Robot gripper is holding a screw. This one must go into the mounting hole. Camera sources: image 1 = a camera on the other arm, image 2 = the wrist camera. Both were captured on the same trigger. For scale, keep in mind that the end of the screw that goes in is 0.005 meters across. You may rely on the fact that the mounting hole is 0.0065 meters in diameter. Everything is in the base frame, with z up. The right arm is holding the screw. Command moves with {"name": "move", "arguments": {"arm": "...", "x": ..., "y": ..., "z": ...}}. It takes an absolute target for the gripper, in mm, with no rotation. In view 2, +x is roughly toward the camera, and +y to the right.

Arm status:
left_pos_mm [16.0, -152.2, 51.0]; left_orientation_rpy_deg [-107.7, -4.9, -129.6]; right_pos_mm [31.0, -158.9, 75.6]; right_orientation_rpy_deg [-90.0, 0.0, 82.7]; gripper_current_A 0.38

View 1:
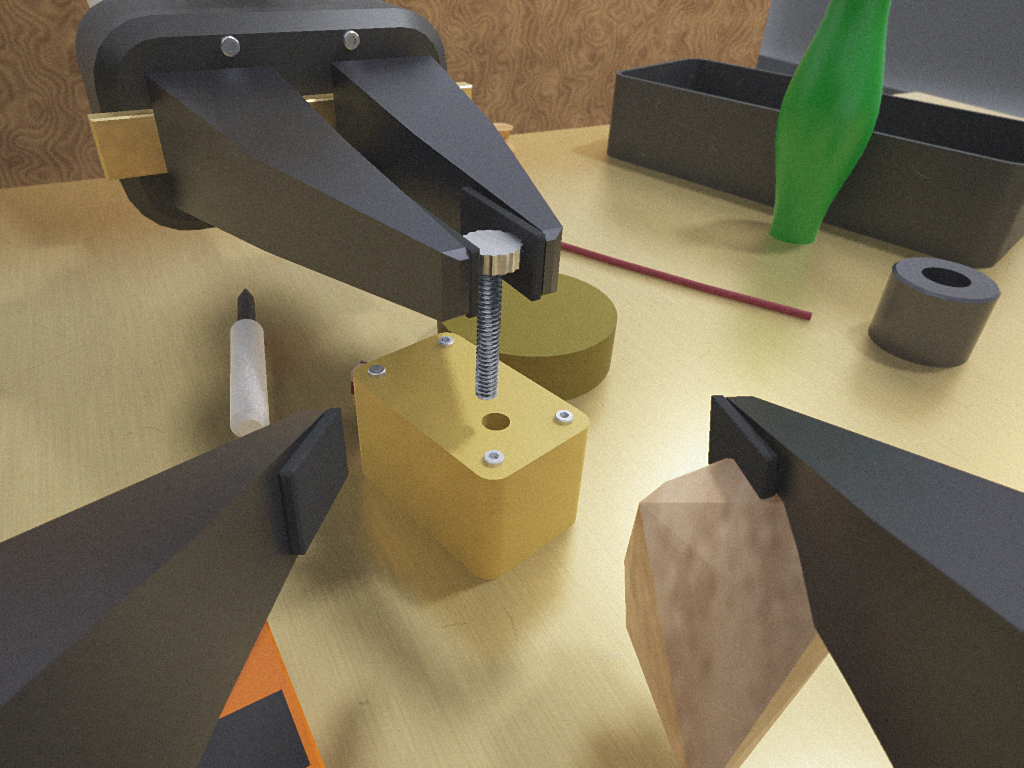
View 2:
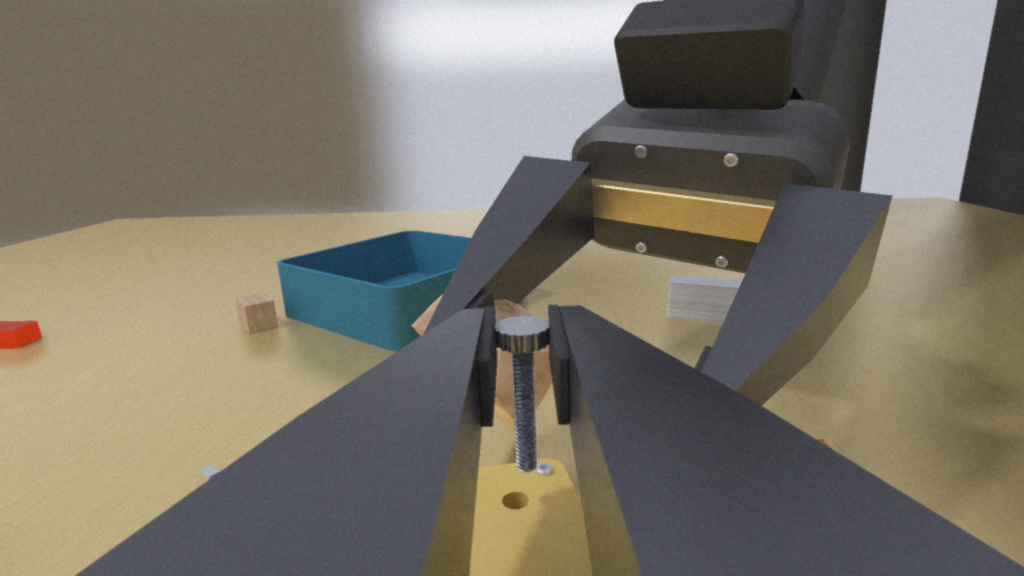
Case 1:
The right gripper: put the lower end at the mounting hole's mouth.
{"name": "move", "arguments": {"arm": "right", "x": 31.0, "y": -161.9, "z": 66.8}}
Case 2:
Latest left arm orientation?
[-107.7, -4.9, -129.6]
